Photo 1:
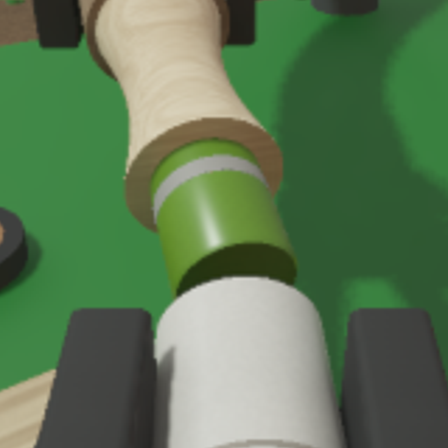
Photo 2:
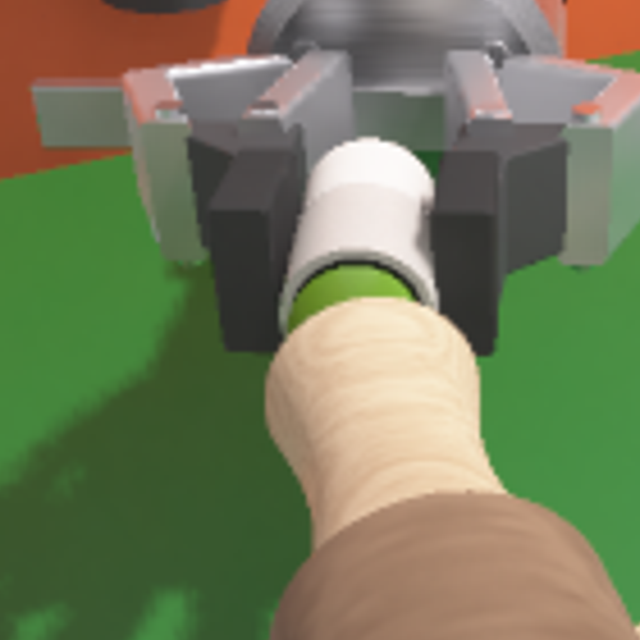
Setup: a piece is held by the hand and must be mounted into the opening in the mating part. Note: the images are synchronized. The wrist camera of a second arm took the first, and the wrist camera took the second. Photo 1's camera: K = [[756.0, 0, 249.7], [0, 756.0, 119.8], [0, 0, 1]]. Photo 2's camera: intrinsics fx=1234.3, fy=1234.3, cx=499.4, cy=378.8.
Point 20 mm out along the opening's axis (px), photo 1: (231, 232)
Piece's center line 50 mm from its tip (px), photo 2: (416, 541)
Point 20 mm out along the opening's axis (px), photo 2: (349, 401)
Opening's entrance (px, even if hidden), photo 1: (239, 338)
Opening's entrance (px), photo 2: (358, 318)
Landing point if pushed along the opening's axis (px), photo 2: (355, 302)

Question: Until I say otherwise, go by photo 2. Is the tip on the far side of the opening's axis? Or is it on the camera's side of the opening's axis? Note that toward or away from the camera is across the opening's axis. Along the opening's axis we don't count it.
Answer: Camera's side

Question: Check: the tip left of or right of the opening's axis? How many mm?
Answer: Left, 0.5 mm

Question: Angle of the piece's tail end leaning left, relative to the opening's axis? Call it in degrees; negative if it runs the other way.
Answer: -9
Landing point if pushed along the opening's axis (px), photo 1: (240, 324)
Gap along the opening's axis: 6.5 mm
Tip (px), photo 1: (237, 286)
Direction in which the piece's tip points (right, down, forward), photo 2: [-0.22, -0.43, 0.88]

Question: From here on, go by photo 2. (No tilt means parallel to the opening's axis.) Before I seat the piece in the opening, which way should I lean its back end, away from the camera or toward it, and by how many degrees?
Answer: Away from the camera, by 7 degrees.

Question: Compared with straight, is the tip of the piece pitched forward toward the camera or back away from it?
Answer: The tip is pitched back away from the camera.
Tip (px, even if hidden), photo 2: (353, 326)
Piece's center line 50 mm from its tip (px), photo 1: (172, 72)

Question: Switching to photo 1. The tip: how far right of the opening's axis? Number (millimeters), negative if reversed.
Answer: +0.3
